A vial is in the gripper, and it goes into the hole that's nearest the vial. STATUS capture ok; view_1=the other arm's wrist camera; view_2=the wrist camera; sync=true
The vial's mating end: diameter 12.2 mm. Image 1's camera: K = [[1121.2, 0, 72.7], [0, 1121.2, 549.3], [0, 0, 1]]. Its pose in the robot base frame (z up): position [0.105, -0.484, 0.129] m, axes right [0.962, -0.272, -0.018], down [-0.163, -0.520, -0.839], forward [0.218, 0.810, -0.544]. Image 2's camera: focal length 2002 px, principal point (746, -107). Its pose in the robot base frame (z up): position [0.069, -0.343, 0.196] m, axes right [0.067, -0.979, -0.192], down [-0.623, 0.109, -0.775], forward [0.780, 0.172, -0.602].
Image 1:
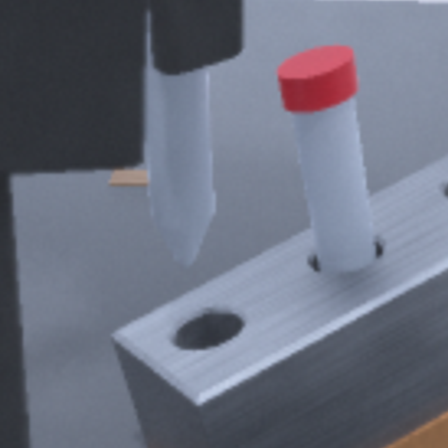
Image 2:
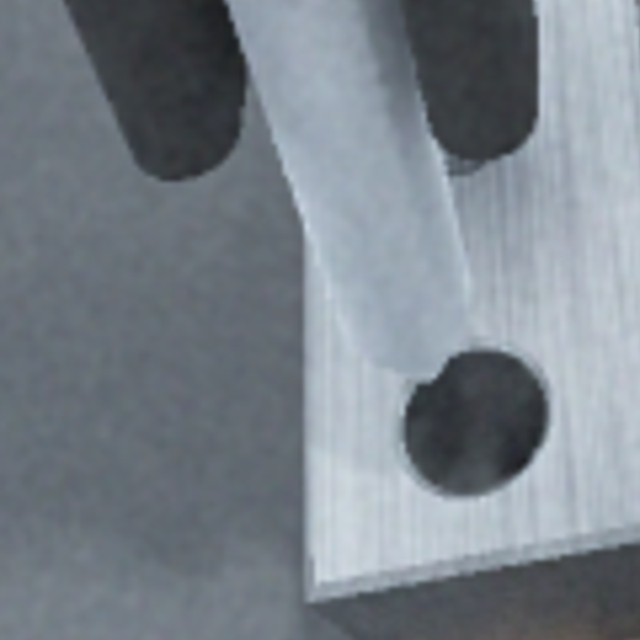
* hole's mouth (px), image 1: (207, 327)
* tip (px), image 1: (185, 262)
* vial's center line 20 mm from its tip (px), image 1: (179, 169)
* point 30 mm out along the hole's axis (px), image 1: (172, 196)
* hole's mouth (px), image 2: (471, 416)
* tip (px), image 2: (425, 367)
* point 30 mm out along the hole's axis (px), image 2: (379, 301)
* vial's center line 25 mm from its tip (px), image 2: (381, 221)
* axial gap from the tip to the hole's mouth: 15.9 mm
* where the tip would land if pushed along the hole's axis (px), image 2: (471, 424)
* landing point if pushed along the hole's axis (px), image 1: (203, 329)
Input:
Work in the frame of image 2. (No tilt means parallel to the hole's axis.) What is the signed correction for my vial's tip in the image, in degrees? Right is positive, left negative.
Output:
8°
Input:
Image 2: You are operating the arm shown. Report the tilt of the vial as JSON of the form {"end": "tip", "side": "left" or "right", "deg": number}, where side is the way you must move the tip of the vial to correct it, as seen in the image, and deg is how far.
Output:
{"end": "tip", "side": "right", "deg": 8}
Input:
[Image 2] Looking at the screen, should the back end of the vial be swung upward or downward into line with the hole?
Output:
downward
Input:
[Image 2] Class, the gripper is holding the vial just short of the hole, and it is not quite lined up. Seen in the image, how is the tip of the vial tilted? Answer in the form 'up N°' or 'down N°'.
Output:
down 8°
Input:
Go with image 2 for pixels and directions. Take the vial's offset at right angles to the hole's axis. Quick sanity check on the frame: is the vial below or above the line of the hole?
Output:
Below
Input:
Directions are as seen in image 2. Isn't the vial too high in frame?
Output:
No
